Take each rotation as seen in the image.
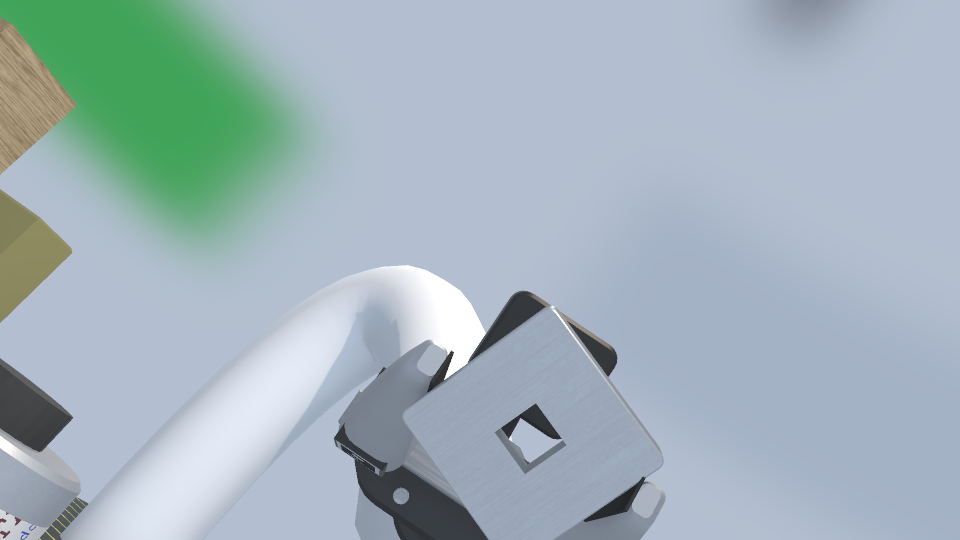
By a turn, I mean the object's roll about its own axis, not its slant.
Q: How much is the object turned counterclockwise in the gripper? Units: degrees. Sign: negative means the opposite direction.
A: -21.3

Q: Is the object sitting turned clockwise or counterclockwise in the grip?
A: clockwise

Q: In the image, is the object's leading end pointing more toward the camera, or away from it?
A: toward
